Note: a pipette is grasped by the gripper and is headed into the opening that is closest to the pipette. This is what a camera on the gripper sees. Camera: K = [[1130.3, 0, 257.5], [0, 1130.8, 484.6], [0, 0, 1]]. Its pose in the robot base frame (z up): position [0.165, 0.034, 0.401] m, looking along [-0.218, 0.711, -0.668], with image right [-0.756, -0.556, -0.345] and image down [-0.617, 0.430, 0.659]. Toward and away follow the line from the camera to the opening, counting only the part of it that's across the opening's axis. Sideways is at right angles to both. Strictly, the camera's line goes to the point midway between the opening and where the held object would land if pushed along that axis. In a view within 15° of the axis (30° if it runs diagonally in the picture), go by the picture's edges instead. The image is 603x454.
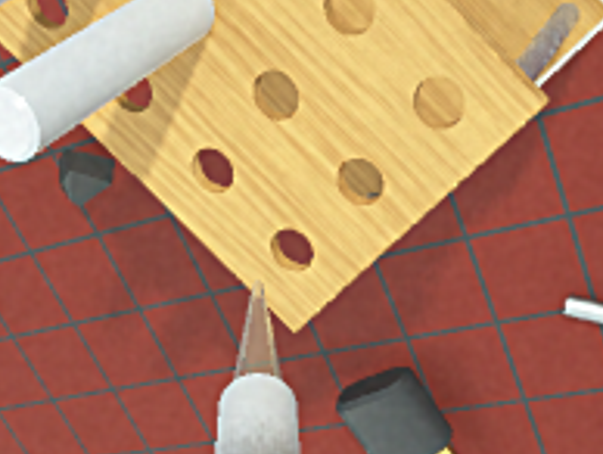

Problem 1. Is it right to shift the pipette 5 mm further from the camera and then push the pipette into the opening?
No. Tilt the pipette's rear end 14° to the left and 23° further from the camera, pivoting on its tip. Then make that move, and slide it straight in.
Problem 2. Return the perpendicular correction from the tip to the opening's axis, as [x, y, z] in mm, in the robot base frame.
[-0.6, 5.2, 0.1]
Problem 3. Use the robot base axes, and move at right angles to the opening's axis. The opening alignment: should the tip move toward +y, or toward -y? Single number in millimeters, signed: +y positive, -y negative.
+5
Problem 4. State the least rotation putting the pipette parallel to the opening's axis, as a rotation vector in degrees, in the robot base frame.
[-23, 13, 2]
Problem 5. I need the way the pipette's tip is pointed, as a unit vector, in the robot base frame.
[0.13, 0.39, -0.91]
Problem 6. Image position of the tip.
(257, 284)
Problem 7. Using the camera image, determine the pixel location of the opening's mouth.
(291, 250)
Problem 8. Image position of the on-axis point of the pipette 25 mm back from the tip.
(257, 338)
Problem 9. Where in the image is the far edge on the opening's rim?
(279, 264)
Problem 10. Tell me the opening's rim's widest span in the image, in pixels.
47
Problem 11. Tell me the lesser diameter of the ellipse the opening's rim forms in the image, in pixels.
38
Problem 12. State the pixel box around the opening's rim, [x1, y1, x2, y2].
[270, 228, 313, 271]
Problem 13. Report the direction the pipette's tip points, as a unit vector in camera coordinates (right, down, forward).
[0.00, -0.51, 0.86]
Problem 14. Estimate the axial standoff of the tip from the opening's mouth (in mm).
22
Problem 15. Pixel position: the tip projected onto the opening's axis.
(245, 302)
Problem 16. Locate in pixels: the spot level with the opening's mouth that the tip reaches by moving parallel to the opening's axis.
(304, 232)
